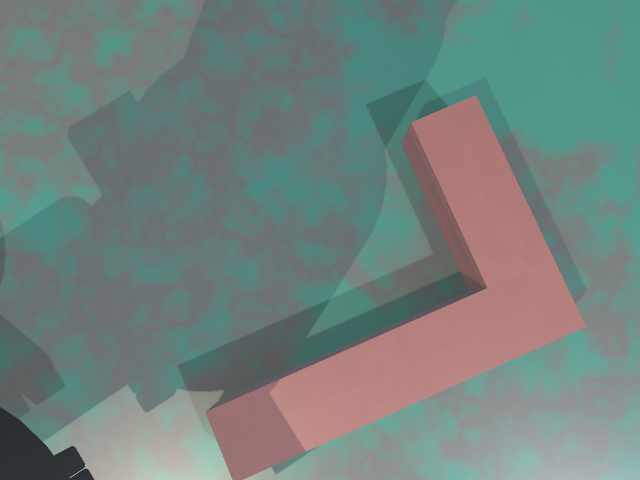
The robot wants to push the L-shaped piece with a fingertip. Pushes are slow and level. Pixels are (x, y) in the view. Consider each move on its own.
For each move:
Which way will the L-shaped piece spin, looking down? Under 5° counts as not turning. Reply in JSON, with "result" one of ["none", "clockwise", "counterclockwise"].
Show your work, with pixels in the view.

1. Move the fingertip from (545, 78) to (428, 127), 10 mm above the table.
Center of mass: (419, 309)
Looking along the push, its line passes 56 mm right of the center of mass.
Pushing on the right turns it counterclockwise.
Answer: {"result": "counterclockwise"}

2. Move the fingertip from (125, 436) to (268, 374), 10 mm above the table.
Center of mass: (419, 309)
The line of the push goes through the center of mass.
That leaves almost no lever to turn it.
Answer: {"result": "none"}

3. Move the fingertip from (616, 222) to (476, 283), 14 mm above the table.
Center of mass: (419, 309)
The line of the push goes through the center of mass.
That leaves almost no lever to turn it.
Answer: {"result": "none"}

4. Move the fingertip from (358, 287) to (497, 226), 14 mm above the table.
Center of mass: (419, 309)
Looking along the push, its line passes 15 mm left of the center of mass.
Pushing on the left turns it clockwise.
Answer: {"result": "clockwise"}

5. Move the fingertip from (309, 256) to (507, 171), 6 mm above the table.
Center of mass: (419, 309)
Looking along the push, its line passes 32 mm left of the center of mass.
Pushing on the left turns it clockwise.
Answer: {"result": "clockwise"}
